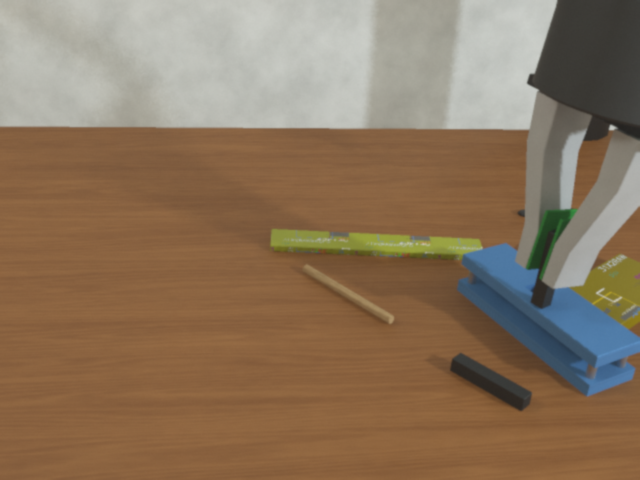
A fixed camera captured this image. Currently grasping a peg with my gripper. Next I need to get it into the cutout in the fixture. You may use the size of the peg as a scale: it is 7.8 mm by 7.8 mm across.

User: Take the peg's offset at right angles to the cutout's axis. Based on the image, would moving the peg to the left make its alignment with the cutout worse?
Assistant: No

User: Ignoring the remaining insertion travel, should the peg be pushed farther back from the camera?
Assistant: Yes.
